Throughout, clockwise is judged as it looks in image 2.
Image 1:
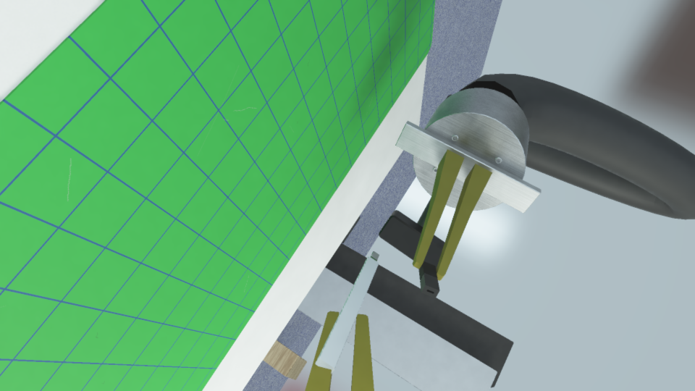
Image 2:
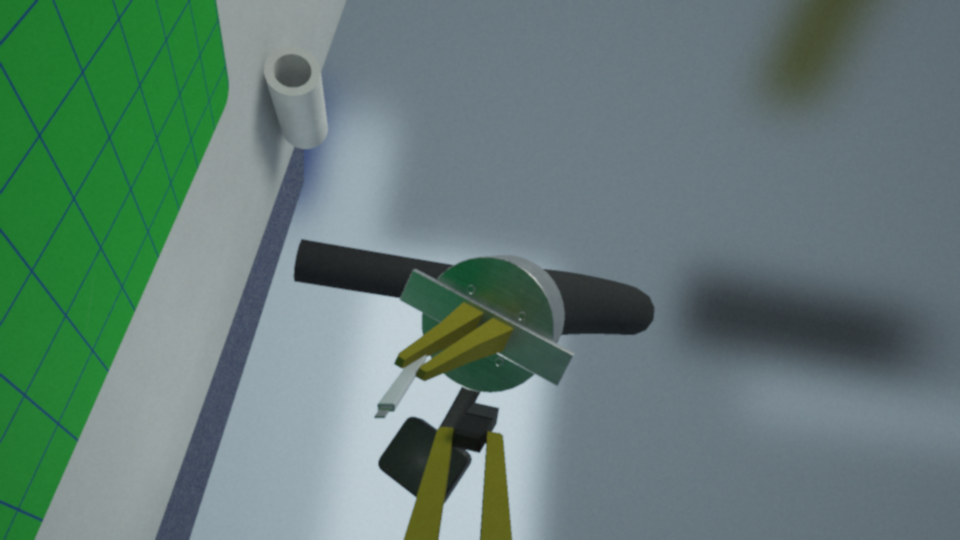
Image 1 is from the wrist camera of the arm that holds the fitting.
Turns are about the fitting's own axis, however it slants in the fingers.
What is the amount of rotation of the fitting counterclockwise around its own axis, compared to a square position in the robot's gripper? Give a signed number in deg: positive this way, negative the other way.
26

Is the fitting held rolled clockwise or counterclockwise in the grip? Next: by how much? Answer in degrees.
26 degrees counterclockwise
